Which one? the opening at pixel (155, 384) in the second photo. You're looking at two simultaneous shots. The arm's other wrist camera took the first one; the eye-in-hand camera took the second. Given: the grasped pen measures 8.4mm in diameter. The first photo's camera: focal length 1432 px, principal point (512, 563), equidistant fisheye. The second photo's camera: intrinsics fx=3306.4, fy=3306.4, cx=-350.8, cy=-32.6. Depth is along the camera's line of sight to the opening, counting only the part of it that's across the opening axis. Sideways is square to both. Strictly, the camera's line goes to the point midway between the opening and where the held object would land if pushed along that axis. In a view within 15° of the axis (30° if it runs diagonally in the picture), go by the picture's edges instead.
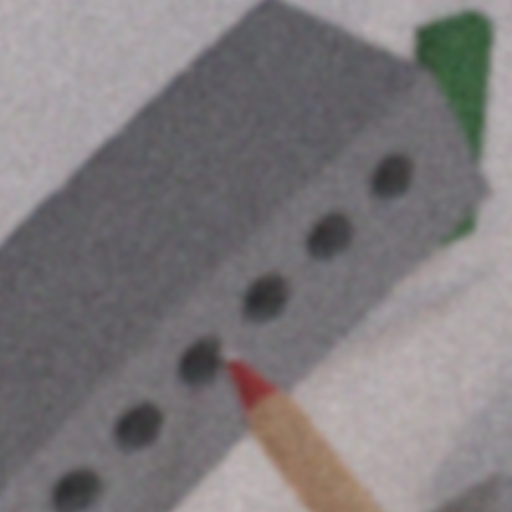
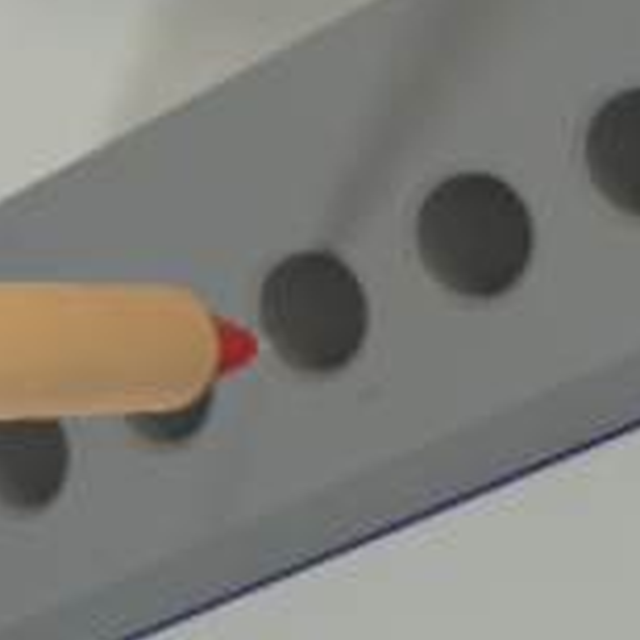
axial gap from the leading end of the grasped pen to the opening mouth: 1.1 mm
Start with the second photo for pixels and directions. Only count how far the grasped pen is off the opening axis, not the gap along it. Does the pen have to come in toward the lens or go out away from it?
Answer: out
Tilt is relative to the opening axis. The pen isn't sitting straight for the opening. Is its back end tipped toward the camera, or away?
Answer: Toward
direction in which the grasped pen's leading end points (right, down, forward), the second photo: [0.54, 0.09, 0.84]
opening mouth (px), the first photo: (269, 301)
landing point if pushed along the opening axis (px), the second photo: (273, 345)
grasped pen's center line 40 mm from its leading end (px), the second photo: (21, 350)
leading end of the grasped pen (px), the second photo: (266, 346)
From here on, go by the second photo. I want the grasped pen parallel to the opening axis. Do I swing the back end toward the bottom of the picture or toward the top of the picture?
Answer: down
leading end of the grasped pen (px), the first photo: (221, 347)
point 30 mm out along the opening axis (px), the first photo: (384, 388)
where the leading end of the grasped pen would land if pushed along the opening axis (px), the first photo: (217, 344)
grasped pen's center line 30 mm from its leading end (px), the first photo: (307, 462)
